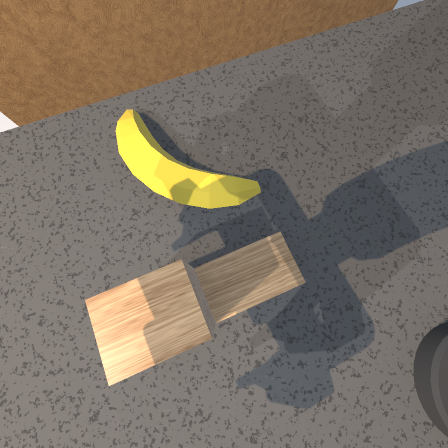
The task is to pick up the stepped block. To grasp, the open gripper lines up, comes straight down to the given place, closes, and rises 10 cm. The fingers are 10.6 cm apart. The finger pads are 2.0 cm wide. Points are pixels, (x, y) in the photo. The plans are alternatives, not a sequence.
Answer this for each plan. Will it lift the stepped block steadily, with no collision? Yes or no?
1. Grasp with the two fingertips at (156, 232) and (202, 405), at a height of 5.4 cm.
Yes
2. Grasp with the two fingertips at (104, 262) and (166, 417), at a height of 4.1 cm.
Yes
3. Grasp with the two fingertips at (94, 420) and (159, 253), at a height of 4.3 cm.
No
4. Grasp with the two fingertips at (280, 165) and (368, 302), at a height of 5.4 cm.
No
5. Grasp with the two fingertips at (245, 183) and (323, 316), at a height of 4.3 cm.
No
